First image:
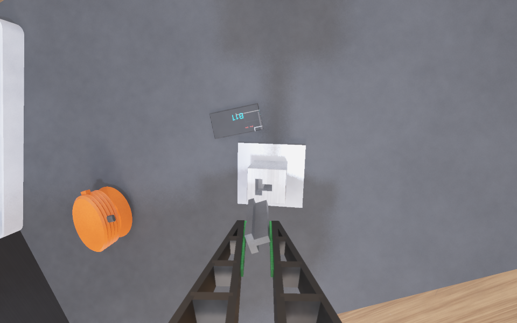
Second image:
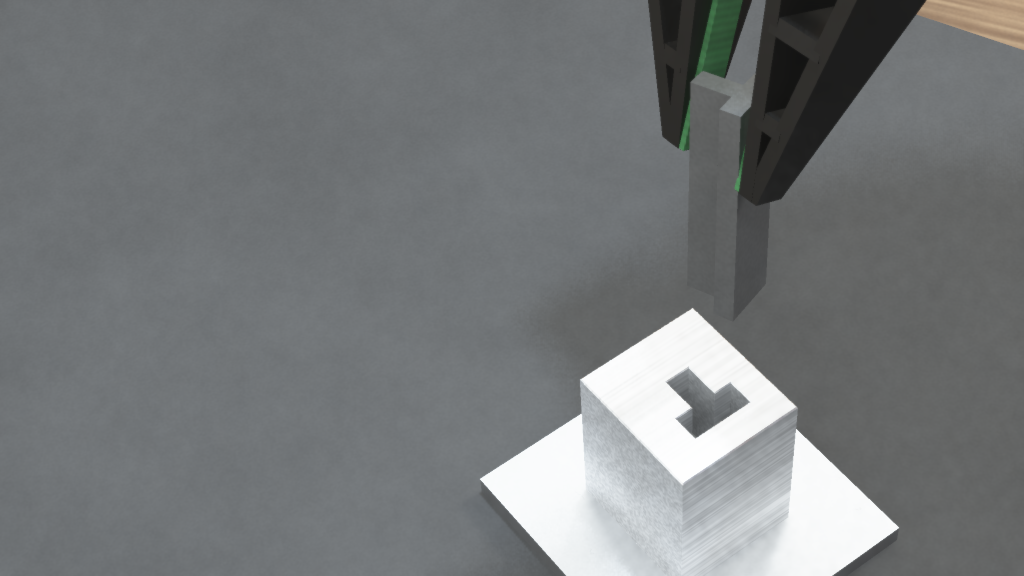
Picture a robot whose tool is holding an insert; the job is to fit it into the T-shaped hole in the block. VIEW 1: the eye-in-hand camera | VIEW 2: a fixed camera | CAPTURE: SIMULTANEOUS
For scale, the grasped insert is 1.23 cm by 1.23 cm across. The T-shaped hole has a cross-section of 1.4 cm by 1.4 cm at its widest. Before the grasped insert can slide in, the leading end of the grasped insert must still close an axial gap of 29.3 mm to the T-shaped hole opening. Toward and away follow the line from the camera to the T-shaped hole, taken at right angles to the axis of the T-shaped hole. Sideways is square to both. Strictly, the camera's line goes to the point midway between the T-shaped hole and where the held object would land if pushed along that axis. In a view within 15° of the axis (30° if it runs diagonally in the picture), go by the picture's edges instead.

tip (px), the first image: [259, 204]
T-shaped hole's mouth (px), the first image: [263, 187]
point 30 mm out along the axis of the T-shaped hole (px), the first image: [258, 198]
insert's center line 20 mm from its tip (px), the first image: [258, 218]
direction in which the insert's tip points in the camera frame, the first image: [0.01, -0.28, 0.96]
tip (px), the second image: [720, 291]
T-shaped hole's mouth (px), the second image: [700, 396]
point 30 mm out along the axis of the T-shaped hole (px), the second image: [702, 301]
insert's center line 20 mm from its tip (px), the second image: [723, 208]
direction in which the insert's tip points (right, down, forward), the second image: [0.04, 0.75, 0.66]
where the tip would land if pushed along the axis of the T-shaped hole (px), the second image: [717, 384]
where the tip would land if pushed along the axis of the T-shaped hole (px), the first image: [263, 192]
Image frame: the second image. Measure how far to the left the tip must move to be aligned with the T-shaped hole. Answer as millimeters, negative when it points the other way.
3
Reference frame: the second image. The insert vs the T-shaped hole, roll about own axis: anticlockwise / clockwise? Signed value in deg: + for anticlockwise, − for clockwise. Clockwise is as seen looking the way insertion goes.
20
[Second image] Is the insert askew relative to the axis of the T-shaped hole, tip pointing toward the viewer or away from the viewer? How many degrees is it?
9° toward
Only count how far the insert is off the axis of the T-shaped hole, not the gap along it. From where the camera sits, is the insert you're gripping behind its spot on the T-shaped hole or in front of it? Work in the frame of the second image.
Behind
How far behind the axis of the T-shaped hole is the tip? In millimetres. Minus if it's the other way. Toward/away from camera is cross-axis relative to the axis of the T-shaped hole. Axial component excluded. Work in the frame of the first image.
4
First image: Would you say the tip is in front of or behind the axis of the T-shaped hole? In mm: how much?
4 mm behind
